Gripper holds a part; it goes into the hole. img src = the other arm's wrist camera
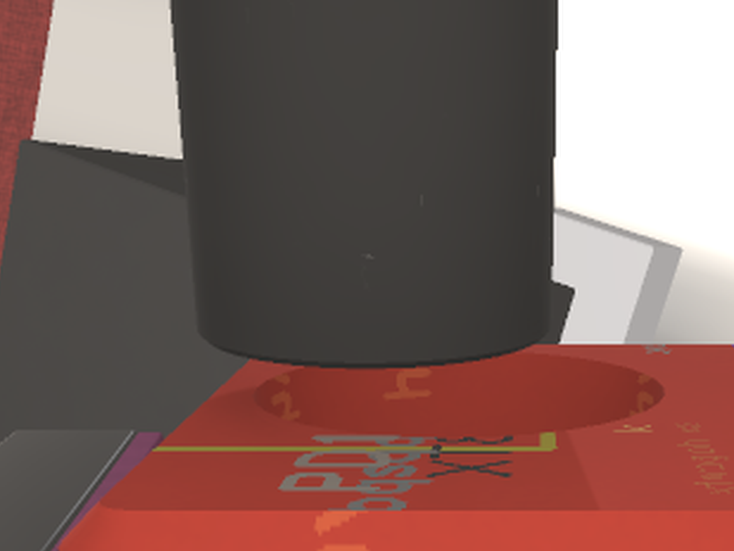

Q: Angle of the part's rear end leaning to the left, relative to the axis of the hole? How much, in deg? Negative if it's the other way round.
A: -0.5

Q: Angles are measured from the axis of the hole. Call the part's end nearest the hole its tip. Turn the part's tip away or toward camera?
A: toward

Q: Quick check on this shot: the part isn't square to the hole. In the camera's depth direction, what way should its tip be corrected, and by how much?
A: Toward the camera, 2.3°
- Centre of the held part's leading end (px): [376, 329]
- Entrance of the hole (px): [460, 387]
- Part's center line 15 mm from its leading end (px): [370, 109]
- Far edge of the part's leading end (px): [380, 299]
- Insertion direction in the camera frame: [0.00, 0.94, 0.33]
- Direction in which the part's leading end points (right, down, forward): [-0.01, 0.93, 0.37]
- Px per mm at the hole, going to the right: 13.5

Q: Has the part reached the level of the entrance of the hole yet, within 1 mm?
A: No
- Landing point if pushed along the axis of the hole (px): [379, 390]
